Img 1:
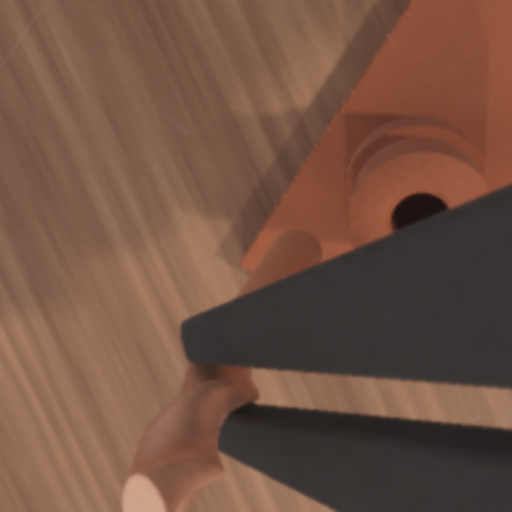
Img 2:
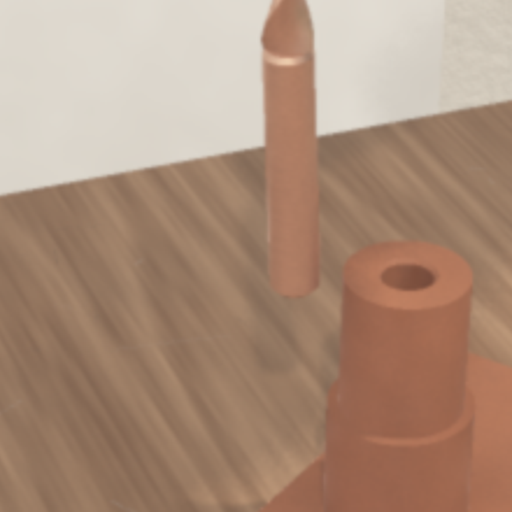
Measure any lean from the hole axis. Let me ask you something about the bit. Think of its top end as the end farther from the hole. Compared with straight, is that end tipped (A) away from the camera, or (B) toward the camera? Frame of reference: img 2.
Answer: B
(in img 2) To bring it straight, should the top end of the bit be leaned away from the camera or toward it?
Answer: Lean it 2 degrees away from the camera.
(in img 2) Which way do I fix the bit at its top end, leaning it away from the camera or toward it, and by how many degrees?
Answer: Away from the camera, 2°
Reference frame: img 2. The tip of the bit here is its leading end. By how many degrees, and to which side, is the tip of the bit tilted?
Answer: 3° to the right
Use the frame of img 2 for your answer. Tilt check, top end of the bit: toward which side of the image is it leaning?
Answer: Left
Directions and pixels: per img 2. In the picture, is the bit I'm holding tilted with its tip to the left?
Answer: No
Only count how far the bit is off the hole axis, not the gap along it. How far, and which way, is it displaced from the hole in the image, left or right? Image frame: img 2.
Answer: 19.6 mm left
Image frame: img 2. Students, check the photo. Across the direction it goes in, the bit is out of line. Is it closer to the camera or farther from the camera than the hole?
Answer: Closer
